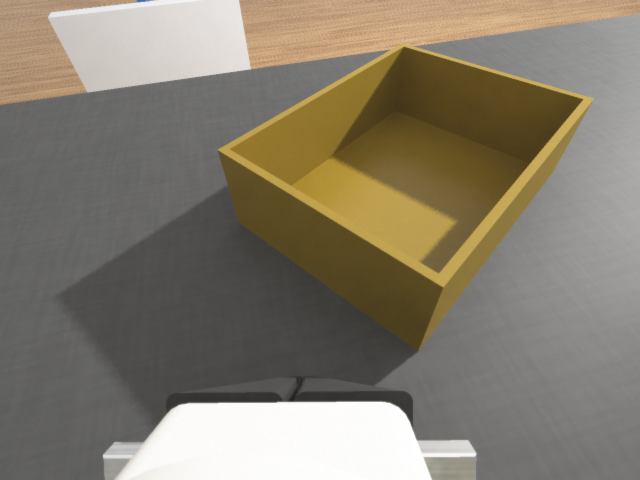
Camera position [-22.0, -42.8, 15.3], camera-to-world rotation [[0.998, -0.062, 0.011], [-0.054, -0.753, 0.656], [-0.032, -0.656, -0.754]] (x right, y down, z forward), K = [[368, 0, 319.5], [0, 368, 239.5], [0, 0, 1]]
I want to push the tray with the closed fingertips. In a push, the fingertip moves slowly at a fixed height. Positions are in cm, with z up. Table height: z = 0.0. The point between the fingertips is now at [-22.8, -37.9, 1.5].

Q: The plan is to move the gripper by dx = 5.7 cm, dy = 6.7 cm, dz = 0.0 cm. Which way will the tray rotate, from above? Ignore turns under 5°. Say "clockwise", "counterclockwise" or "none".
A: counterclockwise

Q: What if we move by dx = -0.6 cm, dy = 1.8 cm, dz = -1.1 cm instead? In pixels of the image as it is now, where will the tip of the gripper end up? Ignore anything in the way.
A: [288, 353]

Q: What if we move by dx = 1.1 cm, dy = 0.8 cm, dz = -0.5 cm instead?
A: [329, 366]
